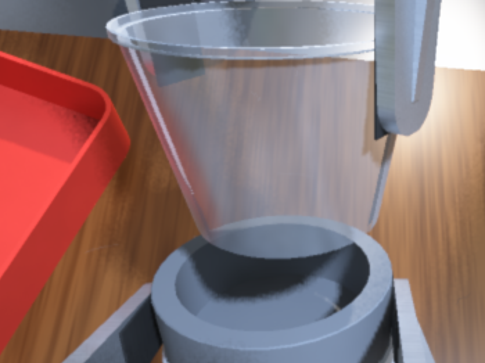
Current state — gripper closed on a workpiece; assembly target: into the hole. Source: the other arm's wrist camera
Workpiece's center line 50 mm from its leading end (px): [275, 37]
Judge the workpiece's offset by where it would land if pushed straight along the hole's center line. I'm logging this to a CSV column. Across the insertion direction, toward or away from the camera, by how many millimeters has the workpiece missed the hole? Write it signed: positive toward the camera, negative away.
-7
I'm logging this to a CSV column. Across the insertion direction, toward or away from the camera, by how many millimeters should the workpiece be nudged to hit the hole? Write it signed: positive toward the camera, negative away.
7
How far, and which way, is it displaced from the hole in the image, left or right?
6 mm right
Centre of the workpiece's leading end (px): [289, 212]
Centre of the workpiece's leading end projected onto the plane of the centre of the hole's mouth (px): [293, 256]
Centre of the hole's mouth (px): [274, 269]
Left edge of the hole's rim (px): [175, 279]
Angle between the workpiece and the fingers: 2°
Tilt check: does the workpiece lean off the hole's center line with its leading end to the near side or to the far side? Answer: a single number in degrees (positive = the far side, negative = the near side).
-1
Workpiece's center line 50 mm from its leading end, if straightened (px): [273, 38]
